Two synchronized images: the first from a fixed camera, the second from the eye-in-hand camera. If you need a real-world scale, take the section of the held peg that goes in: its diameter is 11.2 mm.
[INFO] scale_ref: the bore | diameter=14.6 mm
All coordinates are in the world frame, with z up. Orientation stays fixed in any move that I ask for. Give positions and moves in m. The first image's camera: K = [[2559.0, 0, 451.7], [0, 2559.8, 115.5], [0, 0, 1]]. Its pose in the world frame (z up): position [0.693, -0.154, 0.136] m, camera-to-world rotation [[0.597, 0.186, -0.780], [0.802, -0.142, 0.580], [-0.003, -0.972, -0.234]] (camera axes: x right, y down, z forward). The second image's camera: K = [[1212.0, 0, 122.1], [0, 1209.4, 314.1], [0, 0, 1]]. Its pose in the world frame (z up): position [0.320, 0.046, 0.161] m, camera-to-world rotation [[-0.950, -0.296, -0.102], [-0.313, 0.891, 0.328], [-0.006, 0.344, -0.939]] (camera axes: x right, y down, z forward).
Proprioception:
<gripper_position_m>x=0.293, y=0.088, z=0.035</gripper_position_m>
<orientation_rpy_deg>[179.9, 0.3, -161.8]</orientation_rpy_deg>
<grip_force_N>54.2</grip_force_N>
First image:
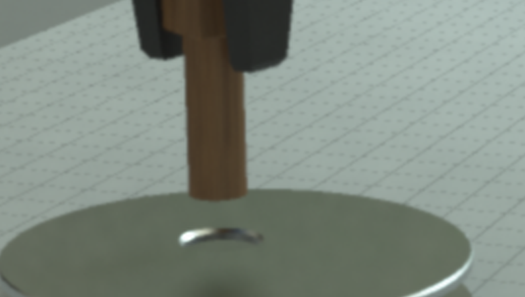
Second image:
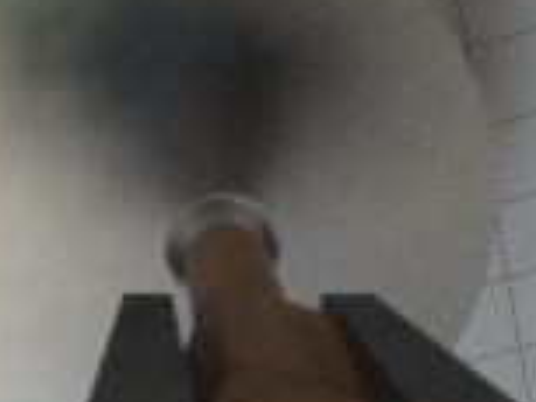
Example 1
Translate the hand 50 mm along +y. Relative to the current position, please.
x=0.000, y=0.050, z=0.000
